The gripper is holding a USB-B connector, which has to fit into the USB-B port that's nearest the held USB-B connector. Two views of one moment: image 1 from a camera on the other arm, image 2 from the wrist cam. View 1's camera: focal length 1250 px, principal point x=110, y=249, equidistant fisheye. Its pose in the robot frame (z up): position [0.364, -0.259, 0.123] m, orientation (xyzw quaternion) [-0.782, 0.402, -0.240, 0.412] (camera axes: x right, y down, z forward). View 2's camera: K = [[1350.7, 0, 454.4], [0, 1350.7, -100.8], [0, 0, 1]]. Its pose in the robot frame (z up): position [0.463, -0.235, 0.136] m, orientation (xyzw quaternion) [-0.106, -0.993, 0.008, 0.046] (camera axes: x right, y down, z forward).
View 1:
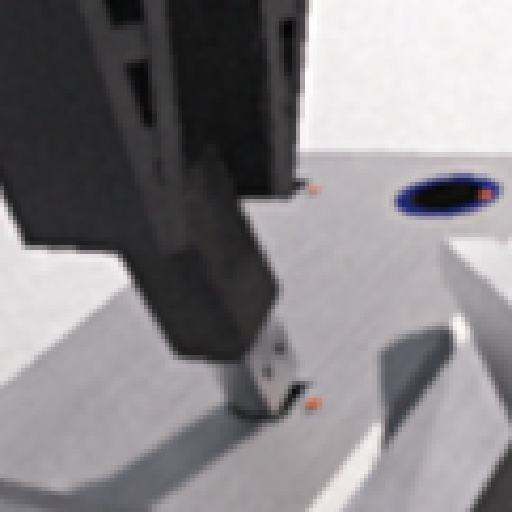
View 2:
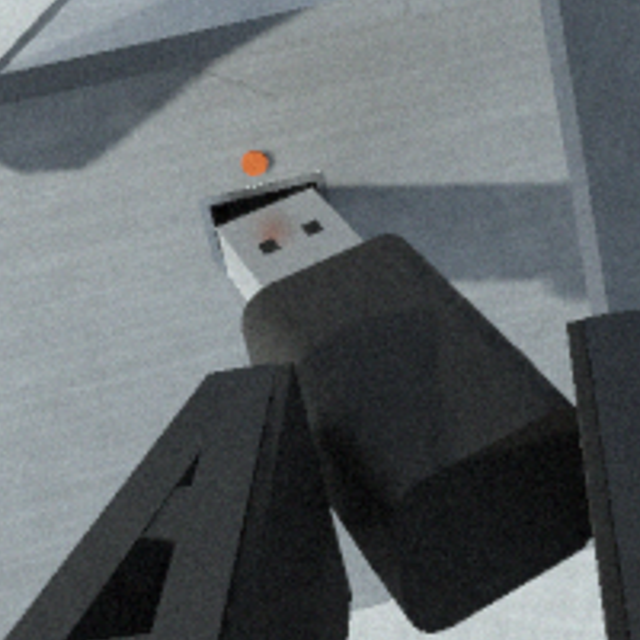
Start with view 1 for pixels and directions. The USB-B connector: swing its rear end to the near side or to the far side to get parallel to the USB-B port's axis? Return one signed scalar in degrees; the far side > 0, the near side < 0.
16
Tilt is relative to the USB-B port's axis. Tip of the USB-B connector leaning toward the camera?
No
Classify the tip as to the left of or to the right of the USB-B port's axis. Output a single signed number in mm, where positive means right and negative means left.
-0.1
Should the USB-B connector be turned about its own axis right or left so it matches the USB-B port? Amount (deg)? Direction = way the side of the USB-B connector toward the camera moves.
0°
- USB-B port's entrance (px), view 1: x=265, y=398
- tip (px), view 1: x=262, y=388
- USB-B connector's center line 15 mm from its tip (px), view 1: x=219, y=304
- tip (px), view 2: x=273, y=246
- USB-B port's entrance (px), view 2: x=272, y=235
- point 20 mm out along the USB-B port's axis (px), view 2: x=280, y=396
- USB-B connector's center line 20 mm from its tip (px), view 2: x=382, y=377
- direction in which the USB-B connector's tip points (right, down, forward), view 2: [-0.47, -0.21, 0.86]
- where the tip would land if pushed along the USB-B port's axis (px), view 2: x=273, y=236
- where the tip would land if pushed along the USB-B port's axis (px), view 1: x=264, y=398
